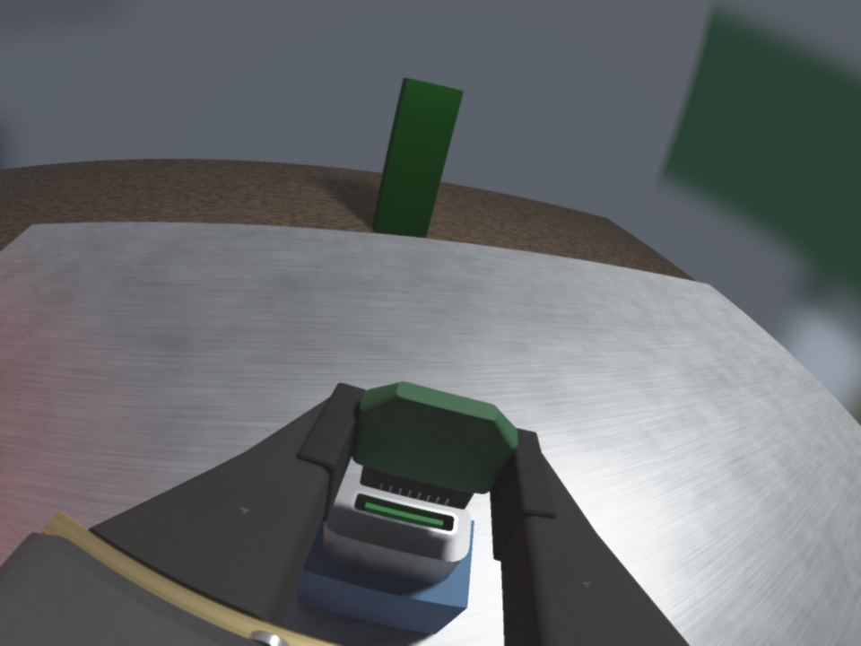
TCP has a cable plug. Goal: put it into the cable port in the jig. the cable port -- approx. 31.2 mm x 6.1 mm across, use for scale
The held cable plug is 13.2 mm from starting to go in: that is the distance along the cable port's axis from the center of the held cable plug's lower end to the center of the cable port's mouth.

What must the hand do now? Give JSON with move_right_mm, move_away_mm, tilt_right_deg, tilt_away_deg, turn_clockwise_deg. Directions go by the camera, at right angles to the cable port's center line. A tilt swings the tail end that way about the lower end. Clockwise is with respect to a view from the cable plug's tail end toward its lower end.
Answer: {"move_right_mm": -0.1, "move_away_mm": -0.1, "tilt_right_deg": 0, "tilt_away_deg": 0, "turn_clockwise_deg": 0}

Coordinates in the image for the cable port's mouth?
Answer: (404, 513)

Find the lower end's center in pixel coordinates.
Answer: (413, 491)

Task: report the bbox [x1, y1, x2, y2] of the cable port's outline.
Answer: [352, 492, 455, 532]

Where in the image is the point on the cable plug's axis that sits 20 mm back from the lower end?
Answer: (430, 448)

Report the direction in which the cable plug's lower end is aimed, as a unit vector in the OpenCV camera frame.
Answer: [-0.23, 0.82, 0.53]

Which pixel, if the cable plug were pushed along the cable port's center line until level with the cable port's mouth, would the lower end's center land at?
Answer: (405, 513)
